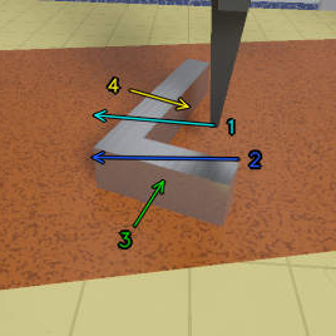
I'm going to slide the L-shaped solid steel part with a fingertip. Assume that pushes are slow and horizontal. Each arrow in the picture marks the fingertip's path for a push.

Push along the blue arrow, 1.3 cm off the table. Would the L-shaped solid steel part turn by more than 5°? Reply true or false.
true

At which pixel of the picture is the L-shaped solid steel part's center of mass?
(167, 128)

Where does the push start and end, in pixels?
From (238, 159) to (93, 157)
